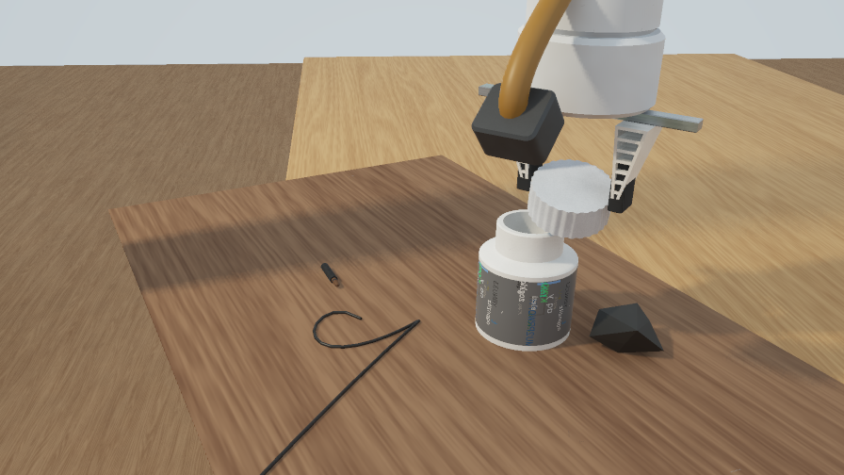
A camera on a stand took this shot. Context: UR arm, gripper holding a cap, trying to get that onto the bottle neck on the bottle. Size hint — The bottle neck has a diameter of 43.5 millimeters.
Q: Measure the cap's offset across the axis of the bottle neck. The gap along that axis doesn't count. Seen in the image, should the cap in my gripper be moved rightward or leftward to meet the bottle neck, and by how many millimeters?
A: Leftward, 22 mm

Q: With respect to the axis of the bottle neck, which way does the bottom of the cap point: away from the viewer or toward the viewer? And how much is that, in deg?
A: away, 19°

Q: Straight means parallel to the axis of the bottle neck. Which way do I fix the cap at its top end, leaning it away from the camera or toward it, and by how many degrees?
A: Away from the camera, 19°

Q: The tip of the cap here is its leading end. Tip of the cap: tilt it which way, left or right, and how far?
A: 4° to the right

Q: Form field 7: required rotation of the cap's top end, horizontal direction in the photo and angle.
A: Left, 4°
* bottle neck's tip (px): (531, 222)
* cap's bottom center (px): (567, 210)
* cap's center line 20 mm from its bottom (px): (572, 185)
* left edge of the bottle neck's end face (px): (498, 219)
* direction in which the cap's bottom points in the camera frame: [-0.01, 0.72, 0.70]
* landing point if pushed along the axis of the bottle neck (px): (566, 227)
